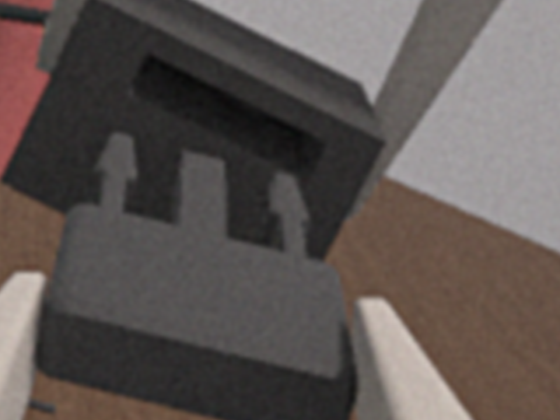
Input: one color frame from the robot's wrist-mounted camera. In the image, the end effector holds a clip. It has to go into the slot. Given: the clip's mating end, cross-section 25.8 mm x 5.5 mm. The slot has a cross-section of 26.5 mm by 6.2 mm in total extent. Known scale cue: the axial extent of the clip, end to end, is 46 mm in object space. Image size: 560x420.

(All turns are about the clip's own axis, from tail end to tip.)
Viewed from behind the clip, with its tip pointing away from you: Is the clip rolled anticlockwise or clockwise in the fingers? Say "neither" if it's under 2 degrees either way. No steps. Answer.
Clockwise
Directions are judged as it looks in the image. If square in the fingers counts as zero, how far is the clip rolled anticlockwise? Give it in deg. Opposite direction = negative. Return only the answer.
-11
